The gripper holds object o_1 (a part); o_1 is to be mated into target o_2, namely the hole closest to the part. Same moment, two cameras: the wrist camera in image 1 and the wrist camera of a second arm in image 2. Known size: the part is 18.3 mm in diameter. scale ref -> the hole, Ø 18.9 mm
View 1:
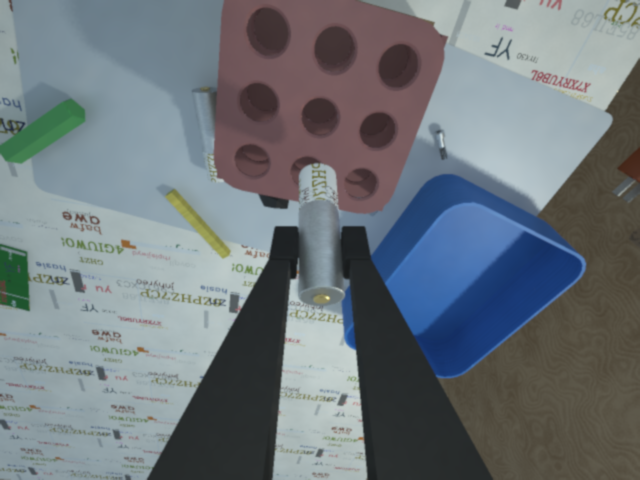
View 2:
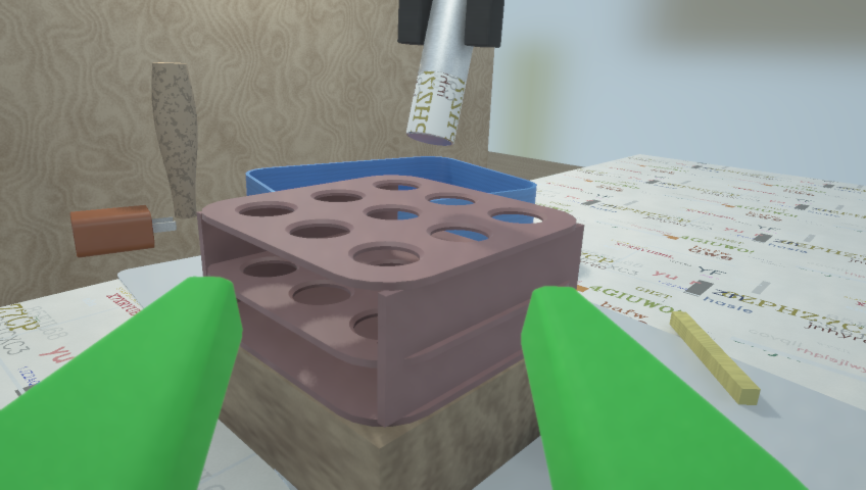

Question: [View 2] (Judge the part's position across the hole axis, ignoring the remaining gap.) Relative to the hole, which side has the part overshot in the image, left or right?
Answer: Left

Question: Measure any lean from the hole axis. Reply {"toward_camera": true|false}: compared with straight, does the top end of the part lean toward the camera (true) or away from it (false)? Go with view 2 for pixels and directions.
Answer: {"toward_camera": false}

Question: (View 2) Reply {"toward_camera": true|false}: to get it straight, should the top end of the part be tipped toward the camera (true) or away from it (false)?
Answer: {"toward_camera": true}

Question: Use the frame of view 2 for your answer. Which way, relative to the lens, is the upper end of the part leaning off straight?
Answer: Away from the lens

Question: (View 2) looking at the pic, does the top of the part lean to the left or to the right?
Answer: right

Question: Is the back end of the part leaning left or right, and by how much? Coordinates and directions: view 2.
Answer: Right, 9°

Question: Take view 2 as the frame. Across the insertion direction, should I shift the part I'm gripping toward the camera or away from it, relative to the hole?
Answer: I should shift it away from the camera.

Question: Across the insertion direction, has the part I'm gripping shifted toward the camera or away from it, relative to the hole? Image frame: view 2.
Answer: It has shifted toward the camera.

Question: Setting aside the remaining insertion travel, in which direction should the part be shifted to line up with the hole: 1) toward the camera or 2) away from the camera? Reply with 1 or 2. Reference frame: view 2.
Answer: 2
